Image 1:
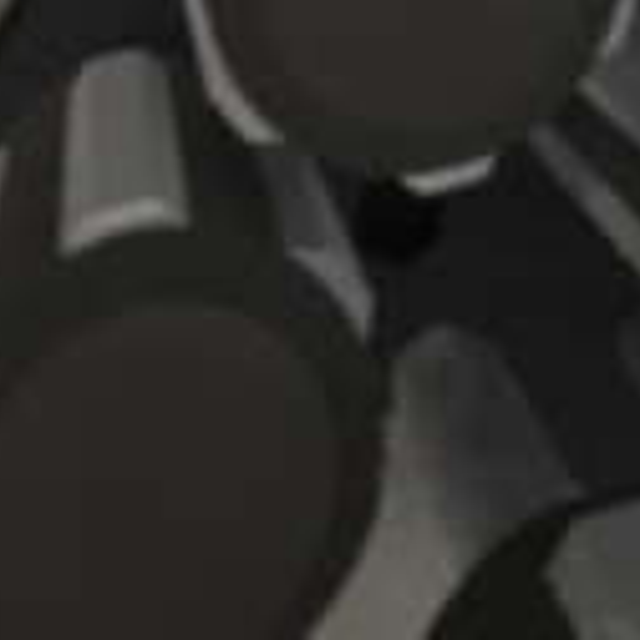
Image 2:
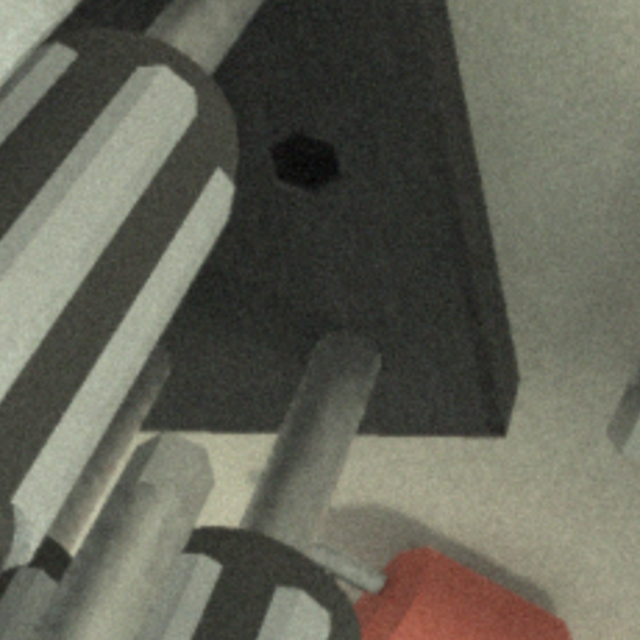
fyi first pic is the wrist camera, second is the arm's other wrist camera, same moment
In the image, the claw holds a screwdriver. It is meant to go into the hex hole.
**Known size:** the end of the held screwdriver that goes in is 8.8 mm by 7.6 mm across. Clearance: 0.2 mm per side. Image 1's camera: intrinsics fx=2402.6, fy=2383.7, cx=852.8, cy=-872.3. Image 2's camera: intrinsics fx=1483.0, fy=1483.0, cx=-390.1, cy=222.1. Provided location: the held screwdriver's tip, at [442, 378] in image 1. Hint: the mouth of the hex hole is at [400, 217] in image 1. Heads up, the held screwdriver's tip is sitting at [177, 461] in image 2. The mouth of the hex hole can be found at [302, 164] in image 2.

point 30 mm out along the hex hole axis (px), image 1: [438, 289]
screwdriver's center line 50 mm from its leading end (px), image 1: [560, 614]
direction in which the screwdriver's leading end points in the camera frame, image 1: [-0.30, 0.21, 0.93]
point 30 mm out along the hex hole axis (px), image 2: [247, 268]
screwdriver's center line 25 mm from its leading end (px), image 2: [100, 606]
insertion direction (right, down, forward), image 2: [0.55, -0.46, 0.69]
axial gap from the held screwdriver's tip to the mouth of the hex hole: 65.0 mm
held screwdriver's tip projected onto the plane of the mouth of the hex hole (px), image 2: [311, 194]
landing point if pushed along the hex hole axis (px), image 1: [358, 201]
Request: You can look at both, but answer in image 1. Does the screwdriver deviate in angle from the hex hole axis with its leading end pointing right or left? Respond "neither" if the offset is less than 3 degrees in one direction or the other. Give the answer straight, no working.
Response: neither
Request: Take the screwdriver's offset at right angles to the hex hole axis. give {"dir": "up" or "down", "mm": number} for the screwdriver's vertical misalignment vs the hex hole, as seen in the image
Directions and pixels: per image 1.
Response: {"dir": "up", "mm": 1.9}
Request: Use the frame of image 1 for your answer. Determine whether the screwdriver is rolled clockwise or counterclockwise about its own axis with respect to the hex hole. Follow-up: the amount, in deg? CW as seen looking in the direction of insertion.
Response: 0 degrees
